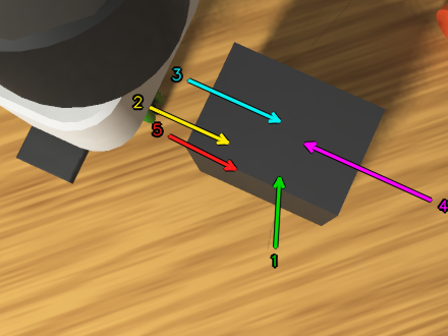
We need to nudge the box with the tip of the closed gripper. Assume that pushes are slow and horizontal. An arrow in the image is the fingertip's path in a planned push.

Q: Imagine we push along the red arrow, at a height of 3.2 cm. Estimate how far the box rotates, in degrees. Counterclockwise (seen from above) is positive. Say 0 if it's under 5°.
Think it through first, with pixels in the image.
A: The push goes from (170, 136) to (234, 168).
In the image, it goes mostly right.
The center of mass is at (282, 143).
The push's line passes below the center of mass.
Pushing right, below the center of mass, turns it counterclockwise.
Answer: 14
